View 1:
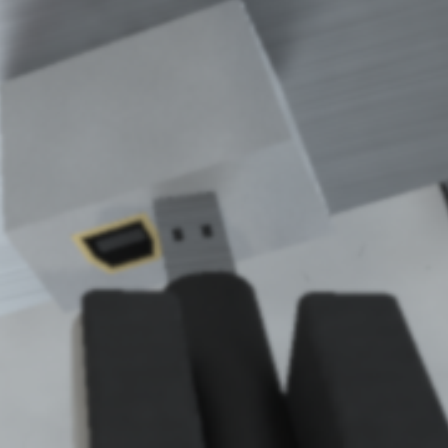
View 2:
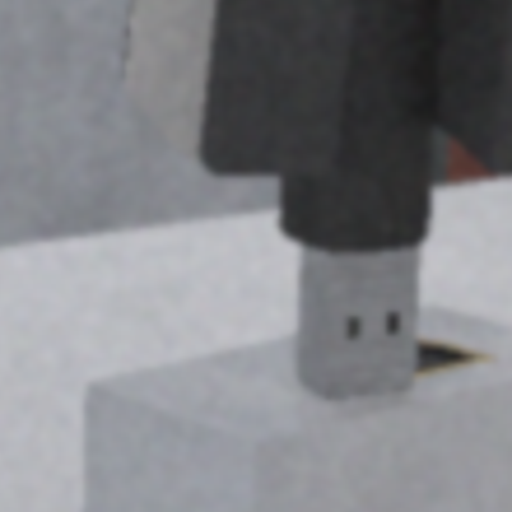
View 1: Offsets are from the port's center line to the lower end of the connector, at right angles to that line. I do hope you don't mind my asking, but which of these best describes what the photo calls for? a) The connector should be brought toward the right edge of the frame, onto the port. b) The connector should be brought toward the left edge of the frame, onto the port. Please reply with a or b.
b
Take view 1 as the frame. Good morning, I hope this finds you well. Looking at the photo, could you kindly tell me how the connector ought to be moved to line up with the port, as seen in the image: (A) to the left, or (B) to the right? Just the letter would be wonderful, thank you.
A
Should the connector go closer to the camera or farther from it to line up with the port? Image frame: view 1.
Farther
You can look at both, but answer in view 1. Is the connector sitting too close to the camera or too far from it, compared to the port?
Too close
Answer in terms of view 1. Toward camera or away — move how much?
5.0 mm away from the camera.
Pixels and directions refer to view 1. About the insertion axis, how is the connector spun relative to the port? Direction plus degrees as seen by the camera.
CW 16°
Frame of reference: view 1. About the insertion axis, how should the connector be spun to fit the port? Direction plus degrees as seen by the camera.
CCW 16°
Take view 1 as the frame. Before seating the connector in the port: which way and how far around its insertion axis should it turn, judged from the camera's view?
counterclockwise 16°
